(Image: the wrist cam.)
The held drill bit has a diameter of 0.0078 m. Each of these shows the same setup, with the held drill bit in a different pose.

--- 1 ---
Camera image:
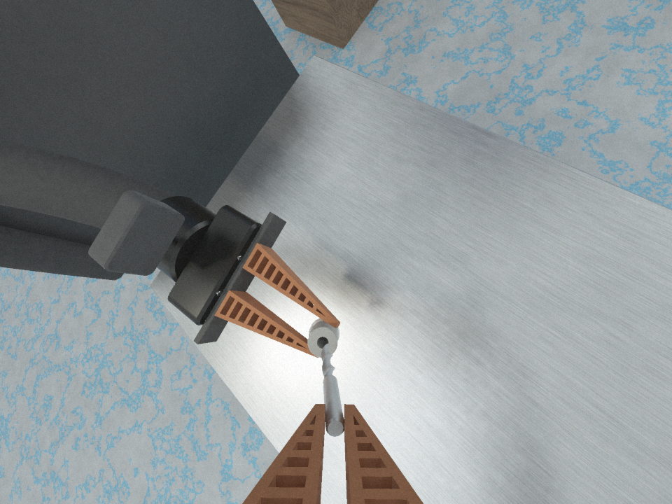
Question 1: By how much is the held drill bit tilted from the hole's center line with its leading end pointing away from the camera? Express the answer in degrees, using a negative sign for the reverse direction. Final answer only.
-3
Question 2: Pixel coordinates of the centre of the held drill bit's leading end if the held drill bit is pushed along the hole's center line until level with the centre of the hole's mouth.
(326, 345)
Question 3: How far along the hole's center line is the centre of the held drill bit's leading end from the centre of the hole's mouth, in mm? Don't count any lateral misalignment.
Unclear at this size: probably 2 to 25 mm. A closer look would settle it.

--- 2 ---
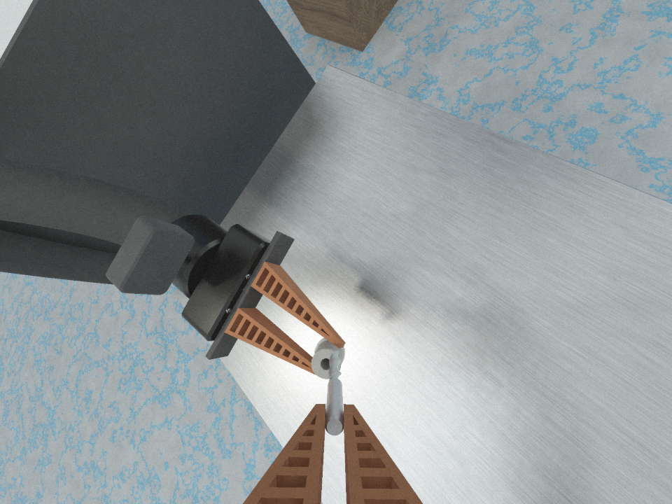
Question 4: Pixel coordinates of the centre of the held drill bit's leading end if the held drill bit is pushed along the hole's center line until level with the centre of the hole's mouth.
(336, 352)
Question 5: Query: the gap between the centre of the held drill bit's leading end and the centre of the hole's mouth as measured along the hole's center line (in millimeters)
6
